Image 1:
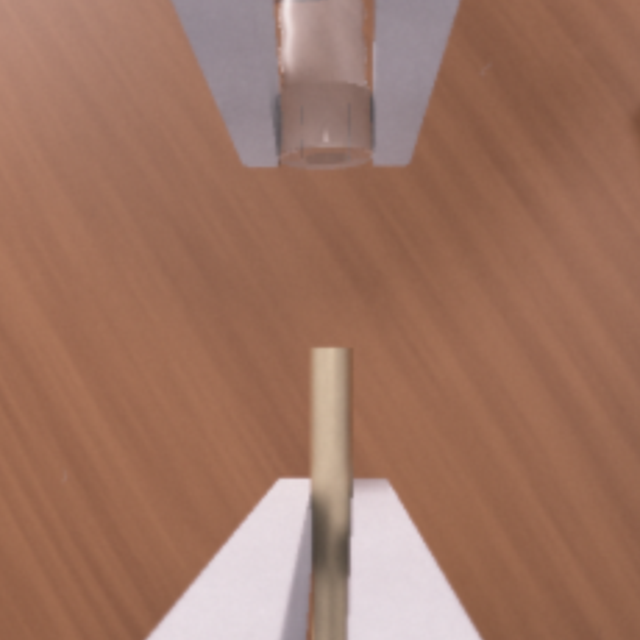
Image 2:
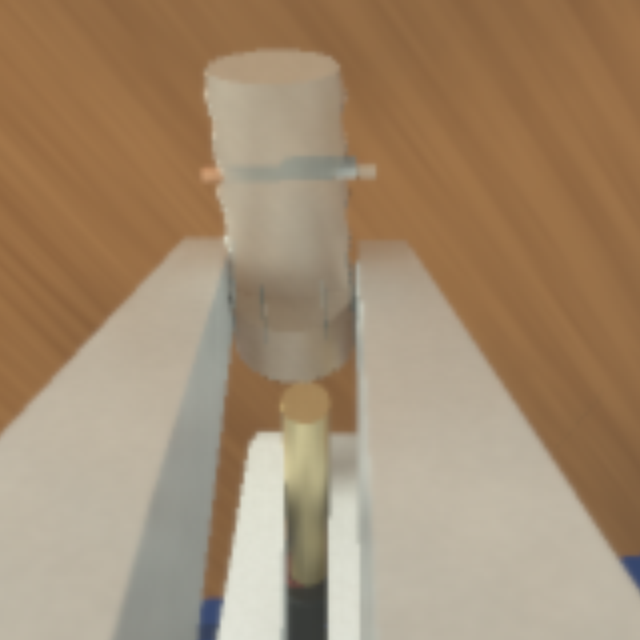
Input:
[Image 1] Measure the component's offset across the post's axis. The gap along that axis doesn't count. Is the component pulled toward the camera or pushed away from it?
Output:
pulled

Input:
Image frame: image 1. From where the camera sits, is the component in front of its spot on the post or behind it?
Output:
in front

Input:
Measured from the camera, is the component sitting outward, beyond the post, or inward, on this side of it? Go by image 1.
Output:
Inward

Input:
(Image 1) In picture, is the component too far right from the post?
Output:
No

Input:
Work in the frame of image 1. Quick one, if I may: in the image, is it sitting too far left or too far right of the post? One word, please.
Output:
left

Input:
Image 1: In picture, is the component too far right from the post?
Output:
No

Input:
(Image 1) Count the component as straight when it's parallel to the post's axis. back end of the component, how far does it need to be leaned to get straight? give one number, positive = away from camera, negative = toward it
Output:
-3°

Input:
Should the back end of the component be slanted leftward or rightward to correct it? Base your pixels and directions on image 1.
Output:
It should be slanted rightward.
